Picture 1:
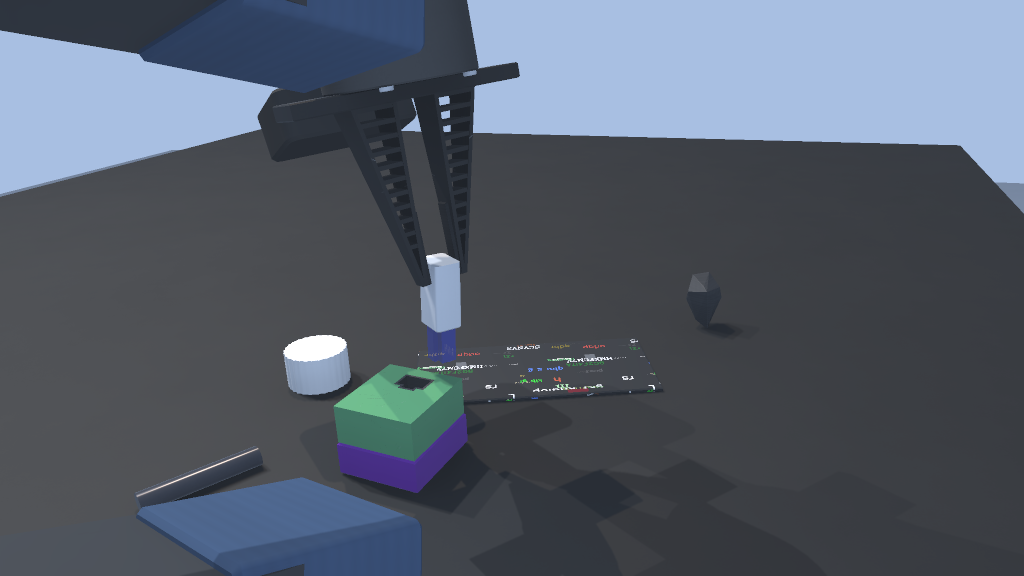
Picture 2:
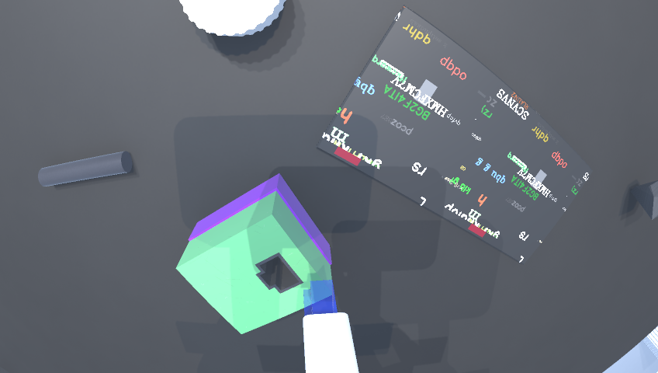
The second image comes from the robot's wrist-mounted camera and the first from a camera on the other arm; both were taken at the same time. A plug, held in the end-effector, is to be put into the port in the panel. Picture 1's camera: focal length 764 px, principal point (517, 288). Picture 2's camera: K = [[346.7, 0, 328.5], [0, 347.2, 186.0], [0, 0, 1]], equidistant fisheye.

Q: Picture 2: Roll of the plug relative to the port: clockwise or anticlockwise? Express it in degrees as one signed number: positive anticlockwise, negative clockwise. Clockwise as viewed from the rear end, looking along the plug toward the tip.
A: -30

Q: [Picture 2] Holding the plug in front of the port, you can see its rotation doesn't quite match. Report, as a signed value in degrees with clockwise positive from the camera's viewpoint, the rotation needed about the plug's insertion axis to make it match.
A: -30 degrees

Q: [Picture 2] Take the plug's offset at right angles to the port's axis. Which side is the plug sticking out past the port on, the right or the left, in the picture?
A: right

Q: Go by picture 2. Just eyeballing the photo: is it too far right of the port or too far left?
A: It's too far right.

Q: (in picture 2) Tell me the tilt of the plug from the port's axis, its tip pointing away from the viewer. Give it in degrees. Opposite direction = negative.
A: -1

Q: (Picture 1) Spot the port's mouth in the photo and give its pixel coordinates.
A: (414, 382)

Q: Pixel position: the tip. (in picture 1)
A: (442, 356)

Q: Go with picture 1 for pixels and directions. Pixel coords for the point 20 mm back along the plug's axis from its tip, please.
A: (441, 313)

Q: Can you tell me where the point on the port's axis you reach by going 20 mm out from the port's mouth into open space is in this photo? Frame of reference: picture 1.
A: (410, 338)

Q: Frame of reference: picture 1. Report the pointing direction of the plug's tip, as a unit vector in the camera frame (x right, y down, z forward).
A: [-0.01, 0.93, 0.36]

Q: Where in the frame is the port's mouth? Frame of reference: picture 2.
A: (279, 273)

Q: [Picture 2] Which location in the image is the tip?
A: (321, 293)

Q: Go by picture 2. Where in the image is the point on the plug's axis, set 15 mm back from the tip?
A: (325, 330)

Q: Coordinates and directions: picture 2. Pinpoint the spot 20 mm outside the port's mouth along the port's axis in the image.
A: (275, 317)

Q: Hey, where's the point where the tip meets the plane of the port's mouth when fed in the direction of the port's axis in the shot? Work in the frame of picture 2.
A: (320, 277)

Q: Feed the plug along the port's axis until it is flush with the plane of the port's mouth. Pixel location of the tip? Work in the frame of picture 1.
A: (443, 374)
